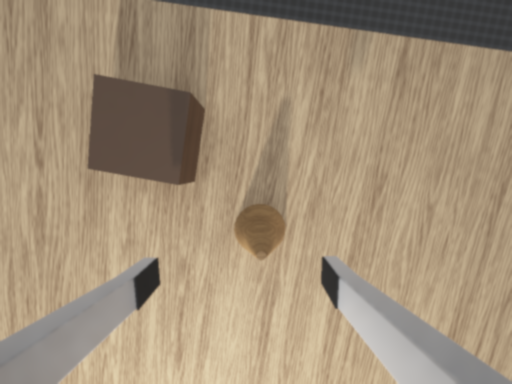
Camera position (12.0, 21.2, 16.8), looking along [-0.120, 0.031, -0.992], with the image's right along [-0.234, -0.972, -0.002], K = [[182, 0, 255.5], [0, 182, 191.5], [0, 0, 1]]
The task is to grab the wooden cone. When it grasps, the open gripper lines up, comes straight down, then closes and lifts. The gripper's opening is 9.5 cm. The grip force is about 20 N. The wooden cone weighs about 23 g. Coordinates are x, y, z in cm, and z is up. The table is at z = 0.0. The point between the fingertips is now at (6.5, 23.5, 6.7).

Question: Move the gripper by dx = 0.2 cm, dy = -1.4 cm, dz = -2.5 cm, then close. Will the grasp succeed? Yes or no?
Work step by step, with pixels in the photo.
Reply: Open fingertips: (195, 244) and (328, 243)
Their height above the table: 4.3 cm
Way in: clear.
The fingers overlap it by 1.1 cm from their tips.
Width at the pads: 1.4 cm
Once gripped, the pads press on it about 20° from head-on.
Weight: about 23 g
Center of mass: (260, 234), 0.1 cm horizontally from the middle of where it's gripped
The pads can hold that.
Answer: Yes

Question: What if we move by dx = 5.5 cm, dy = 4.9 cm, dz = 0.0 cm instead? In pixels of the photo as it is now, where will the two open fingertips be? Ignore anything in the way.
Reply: (47, 199) and (216, 198)

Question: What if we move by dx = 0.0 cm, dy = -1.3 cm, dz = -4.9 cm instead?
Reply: (204, 235) and (315, 235)
